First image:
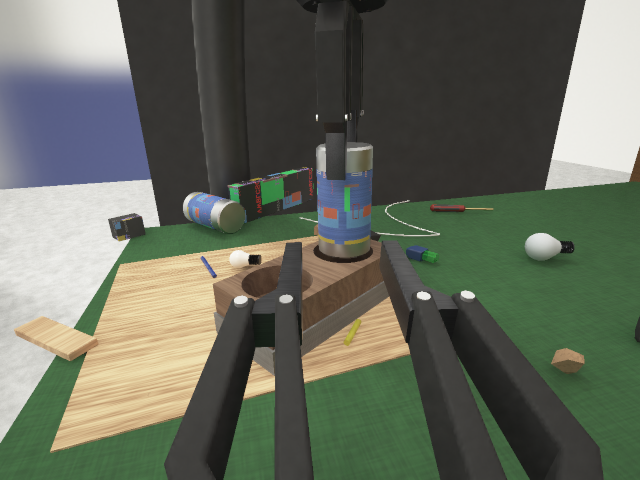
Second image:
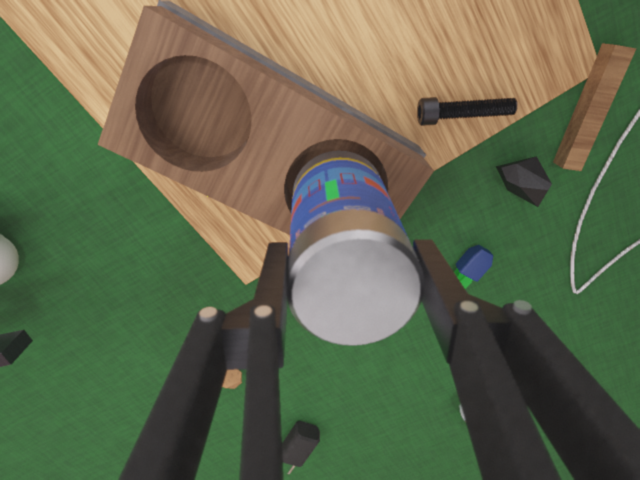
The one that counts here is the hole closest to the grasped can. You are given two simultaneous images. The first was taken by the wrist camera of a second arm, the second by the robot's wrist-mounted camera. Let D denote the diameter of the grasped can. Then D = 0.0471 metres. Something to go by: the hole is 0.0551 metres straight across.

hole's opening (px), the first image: (343, 250)
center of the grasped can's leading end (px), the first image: (344, 248)
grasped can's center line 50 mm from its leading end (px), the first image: (344, 195)
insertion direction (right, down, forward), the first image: [0.02, 0.93, 0.37]
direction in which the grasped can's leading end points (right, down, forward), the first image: [0.03, 0.93, 0.37]
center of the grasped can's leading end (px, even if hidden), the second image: (337, 193)
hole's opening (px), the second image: (336, 190)
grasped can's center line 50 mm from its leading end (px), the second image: (345, 236)
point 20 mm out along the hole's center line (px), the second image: (338, 205)
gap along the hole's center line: 1.2 mm
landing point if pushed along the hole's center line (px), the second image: (337, 192)
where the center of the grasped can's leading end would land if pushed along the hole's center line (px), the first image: (344, 250)
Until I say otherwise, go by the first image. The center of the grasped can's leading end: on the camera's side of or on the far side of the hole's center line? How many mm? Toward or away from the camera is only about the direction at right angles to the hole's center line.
far side, 0.6 mm
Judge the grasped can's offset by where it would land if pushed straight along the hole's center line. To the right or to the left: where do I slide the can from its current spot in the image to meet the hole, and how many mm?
To the left, 1.2 mm
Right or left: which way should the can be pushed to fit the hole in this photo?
It should be pushed to the left.
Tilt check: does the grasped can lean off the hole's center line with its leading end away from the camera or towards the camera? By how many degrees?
0°
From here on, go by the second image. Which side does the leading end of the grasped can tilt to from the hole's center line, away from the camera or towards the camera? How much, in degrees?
0°
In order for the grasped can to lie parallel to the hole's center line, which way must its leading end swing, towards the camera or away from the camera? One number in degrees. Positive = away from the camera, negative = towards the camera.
0
